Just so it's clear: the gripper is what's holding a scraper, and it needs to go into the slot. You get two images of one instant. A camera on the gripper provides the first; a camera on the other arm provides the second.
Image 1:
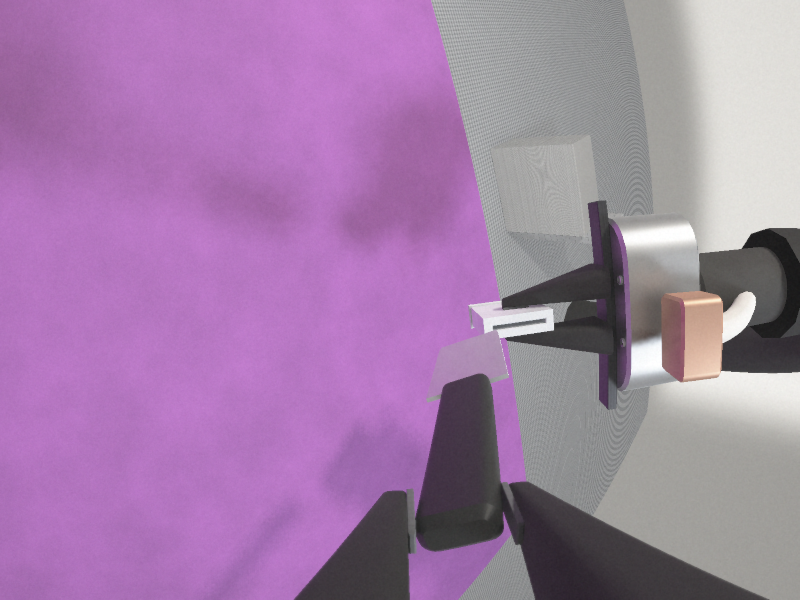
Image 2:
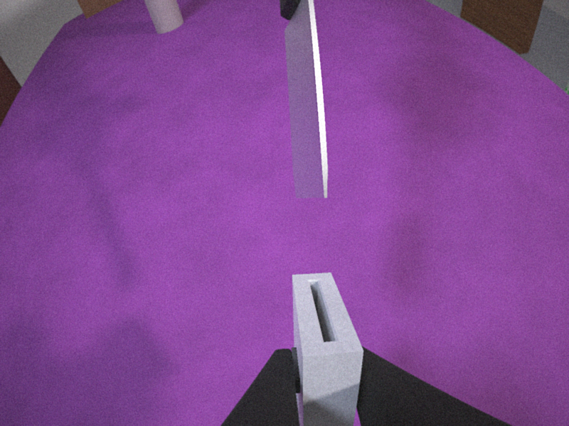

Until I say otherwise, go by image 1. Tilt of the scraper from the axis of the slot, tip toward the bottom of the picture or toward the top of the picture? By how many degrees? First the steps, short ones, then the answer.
Tip at (469, 339)
50 mm back along its center line: (467, 374)
If it were straight, that would be at (490, 369)
The difference has a component of 4.7 px toward the bottom of the picture
At about 2.7 px/mm, that's 4.7 / 2.7 = 1.7 mm
Its tail end leans asin(1.7 / 50) = 2° that way, so its tip points toward the top of the picture
Final answer: 2 degrees up

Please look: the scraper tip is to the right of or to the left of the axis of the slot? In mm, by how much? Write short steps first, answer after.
Tip at (469, 339), slot at (519, 324)
Gap along the axis ≈ 20.4 mm
Pushed straight in, it lands at (462, 330)
Its miss has a component of 56.5 px to the left
Scale that way ≈ 1.9 px/mm
Offset = 56.5 / 1.9 = 29.7 mm
Final answer: 29.7 mm left

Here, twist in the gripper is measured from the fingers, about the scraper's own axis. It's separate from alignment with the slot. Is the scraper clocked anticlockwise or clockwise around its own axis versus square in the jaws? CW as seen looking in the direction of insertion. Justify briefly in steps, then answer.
Across its tip, its midline runs from (442, 348) to (496, 330)
Square in the fingers, that would run from (440, 339) to (497, 339)
So it's rolled about 18° anticlockwise
Final answer: anticlockwise

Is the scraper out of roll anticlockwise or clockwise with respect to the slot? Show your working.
Across its tip, its midline runs from (442, 348) to (496, 330)
Matched to the slot, that would run from (440, 342) to (497, 336)
So it's rolled about 13° anticlockwise
Final answer: anticlockwise

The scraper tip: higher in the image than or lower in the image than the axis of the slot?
lower

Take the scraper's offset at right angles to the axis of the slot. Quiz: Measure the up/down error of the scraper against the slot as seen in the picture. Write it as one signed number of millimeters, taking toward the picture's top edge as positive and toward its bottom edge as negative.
-3.0 mm
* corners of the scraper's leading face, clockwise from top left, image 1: (441, 347), (496, 329), (496, 331), (442, 349)
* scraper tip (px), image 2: (309, 197)
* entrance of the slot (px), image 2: (320, 305)
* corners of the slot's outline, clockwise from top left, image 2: (309, 280), (317, 279), (335, 339), (323, 340)
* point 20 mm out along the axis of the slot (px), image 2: (320, 223)
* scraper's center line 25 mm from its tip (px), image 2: (304, 118)
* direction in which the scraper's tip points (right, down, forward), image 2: [0.05, 1.00, 0.06]
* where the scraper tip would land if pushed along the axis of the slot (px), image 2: (310, 260)
